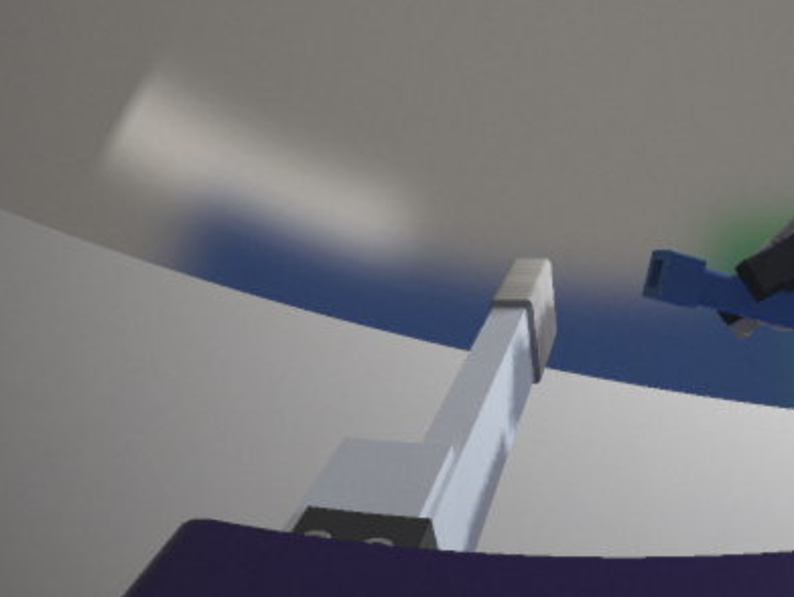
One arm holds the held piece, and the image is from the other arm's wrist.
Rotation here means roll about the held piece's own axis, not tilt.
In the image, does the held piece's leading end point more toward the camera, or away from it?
toward
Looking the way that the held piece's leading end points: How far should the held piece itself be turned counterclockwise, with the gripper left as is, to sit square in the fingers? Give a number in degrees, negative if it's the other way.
-31
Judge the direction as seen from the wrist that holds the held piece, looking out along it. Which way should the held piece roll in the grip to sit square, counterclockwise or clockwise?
clockwise
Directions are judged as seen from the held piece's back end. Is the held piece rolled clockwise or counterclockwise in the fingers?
counterclockwise
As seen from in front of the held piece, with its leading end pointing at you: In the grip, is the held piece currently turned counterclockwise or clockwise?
clockwise
